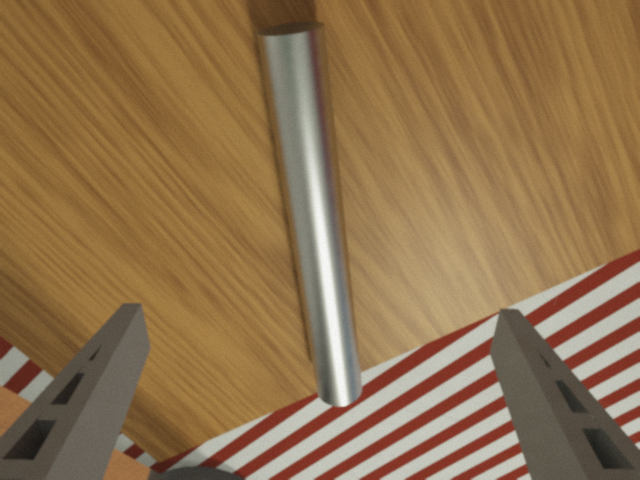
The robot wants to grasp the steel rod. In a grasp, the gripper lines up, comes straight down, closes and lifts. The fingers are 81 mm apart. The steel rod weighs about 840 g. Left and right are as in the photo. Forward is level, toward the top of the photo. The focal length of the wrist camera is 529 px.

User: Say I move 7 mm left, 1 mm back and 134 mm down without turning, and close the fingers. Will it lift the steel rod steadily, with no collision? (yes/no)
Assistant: no

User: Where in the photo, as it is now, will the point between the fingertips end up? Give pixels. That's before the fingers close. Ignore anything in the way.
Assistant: (308, 134)
